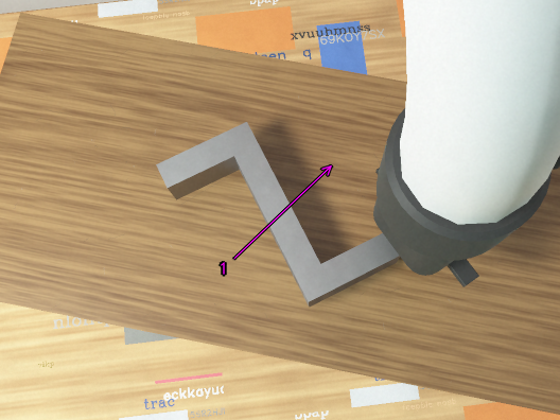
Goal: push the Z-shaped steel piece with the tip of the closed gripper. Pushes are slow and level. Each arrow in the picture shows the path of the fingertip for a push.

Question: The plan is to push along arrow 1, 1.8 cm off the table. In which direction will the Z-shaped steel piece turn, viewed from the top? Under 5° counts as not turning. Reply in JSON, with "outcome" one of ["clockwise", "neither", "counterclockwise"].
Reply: {"outcome": "counterclockwise"}
